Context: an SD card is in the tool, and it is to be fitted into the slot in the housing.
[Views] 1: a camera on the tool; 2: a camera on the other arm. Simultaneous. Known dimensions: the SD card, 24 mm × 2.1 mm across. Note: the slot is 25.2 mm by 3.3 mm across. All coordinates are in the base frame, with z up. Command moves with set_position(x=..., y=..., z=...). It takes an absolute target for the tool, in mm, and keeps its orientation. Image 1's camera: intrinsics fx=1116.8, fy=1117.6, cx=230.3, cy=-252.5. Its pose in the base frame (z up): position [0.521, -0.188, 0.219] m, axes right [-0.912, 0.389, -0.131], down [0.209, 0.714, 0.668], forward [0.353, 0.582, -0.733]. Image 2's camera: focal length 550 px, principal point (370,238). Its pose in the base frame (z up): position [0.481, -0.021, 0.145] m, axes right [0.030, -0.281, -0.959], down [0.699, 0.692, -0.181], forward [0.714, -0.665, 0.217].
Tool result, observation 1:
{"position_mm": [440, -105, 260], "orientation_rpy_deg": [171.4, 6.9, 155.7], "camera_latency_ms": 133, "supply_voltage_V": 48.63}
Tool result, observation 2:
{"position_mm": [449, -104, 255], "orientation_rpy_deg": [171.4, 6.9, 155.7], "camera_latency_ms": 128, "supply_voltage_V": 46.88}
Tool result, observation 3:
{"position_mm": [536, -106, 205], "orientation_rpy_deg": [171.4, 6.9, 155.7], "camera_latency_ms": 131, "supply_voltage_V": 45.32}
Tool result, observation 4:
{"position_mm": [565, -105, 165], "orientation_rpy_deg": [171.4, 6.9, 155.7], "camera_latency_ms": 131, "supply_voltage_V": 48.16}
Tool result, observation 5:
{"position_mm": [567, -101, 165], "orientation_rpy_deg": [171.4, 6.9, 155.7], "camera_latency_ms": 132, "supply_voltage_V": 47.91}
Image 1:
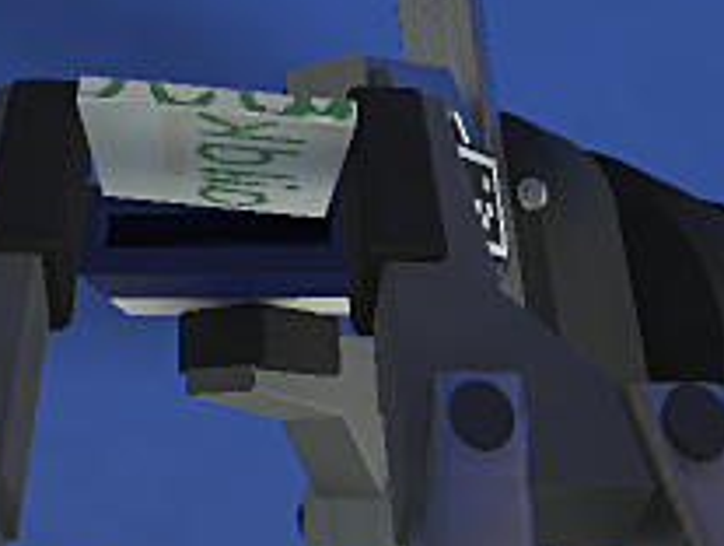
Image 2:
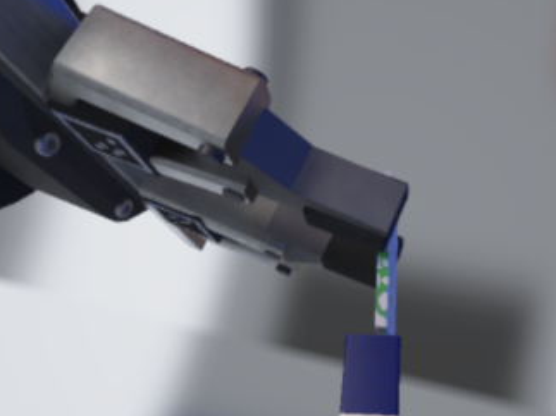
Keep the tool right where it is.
set_position(x=567, y=-101, z=165)
